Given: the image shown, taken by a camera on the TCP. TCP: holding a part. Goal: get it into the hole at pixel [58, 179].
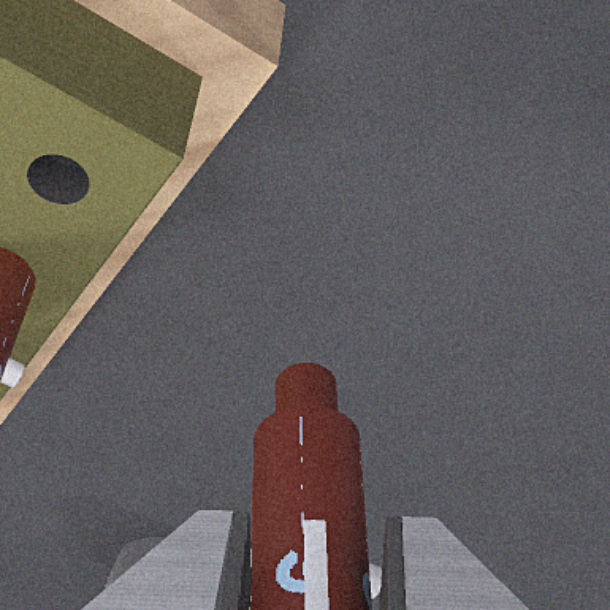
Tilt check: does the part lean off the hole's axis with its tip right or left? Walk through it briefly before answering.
Tip at (305, 382)
20 mm back along its center line: (309, 534)
If it were straight, that would be at (296, 534)
The difference has a component of 12.3 px right
At about 10.03 px/mm, that's 12.3 / 10.03 = 1.2 mm
Its back end leans asin(1.2 / 20) = 3° that way, so its tip points left
Answer: left
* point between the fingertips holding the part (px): (316, 562)
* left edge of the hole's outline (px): (27, 173)
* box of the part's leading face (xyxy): [274, 361, 336, 403]
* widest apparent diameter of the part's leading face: 62 px
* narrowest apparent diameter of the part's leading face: 42 px
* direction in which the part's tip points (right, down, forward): [-0.03, -0.65, 0.76]
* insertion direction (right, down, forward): [0.03, -0.65, 0.76]
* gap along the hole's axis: 26.3 mm
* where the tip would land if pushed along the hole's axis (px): (314, 234)
